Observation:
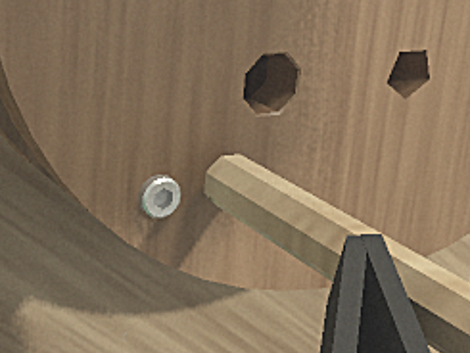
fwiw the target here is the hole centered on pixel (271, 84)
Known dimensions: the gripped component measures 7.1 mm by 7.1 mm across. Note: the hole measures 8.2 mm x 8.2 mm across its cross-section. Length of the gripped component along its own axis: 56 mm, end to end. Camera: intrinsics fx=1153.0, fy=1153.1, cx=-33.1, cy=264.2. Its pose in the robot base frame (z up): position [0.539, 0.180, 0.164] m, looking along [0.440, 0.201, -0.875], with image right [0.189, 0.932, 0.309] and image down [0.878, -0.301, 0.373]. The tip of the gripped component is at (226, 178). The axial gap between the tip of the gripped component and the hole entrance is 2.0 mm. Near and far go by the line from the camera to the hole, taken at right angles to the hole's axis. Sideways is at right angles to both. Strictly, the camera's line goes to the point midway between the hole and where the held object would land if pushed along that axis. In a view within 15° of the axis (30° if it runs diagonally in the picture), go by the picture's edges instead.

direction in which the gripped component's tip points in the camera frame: [-0.31, -0.37, 0.88]
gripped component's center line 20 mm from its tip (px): (308, 229)
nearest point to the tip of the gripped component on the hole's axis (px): (279, 87)
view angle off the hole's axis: 35°
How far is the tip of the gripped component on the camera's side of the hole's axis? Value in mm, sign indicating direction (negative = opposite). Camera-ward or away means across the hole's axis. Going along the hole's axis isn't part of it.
0
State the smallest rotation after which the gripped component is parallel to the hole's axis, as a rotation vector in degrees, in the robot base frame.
[0, 0, 0]
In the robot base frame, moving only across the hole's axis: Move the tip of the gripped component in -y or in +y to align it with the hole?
+y
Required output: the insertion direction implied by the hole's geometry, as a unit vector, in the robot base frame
[0.00, 0.00, -1.00]
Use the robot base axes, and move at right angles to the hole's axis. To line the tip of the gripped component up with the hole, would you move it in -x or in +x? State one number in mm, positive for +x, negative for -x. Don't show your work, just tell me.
-11
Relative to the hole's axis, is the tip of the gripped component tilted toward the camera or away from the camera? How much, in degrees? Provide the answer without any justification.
0°
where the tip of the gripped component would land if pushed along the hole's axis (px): (219, 174)
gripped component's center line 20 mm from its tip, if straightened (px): (308, 229)
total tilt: 0°
